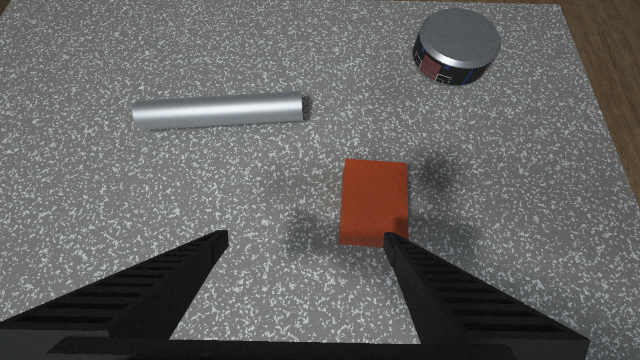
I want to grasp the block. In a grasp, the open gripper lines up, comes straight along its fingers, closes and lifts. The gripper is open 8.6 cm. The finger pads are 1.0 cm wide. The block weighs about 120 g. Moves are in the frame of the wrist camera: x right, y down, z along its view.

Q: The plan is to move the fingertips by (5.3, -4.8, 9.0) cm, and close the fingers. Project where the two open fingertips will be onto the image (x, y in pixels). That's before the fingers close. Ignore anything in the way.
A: (322, 162) and (421, 163)

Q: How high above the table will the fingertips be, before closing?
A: 3.1 cm

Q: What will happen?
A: It's held firmly, and lifts cleanly.

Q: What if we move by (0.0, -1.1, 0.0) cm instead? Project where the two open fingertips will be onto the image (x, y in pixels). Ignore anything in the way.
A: (228, 218) and (383, 220)

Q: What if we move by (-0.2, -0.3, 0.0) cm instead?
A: (224, 232) and (379, 234)

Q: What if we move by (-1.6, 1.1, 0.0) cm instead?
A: (200, 257) and (354, 259)

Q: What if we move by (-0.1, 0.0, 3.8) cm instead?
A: (244, 226) and (368, 227)
